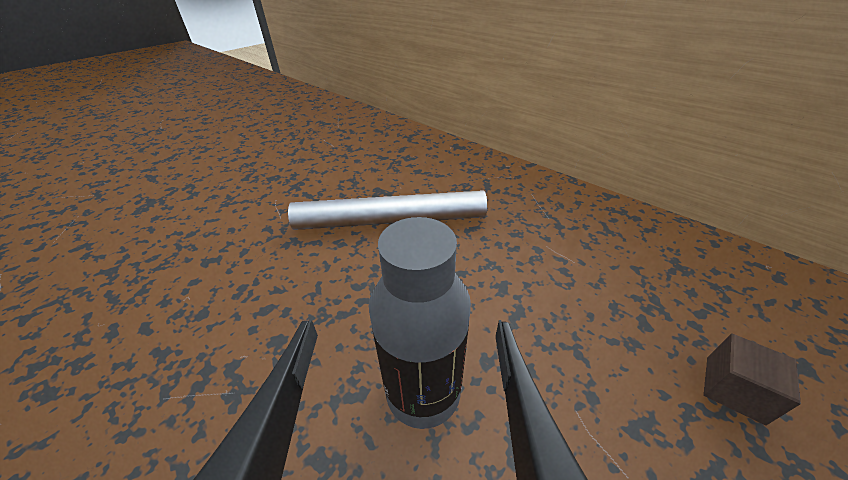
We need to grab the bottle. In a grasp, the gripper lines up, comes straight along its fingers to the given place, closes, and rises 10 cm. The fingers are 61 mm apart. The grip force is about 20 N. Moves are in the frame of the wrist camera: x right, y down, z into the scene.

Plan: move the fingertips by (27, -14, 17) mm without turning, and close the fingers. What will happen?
A finger hits the bottle on the way in.

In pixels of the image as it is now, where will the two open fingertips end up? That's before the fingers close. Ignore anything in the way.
(398, 280) and (558, 280)

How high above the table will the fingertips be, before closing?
95 mm

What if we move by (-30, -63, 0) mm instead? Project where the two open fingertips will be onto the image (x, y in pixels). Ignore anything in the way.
(226, 141) and (407, 140)

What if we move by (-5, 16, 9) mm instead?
(310, 365) and (479, 366)

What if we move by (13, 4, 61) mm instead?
(377, 305) and (496, 305)
